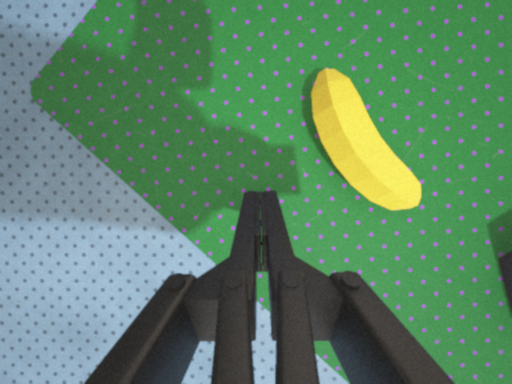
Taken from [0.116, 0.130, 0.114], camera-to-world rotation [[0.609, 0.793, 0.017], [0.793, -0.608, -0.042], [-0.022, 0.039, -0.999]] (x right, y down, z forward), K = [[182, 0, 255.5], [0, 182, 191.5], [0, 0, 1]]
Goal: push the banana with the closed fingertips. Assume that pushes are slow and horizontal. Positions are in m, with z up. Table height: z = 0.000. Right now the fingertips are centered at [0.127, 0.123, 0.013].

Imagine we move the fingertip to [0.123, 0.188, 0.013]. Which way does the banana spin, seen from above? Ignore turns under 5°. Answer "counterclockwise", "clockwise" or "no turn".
clockwise

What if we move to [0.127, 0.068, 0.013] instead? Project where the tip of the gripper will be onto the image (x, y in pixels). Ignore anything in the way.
[183, 266]
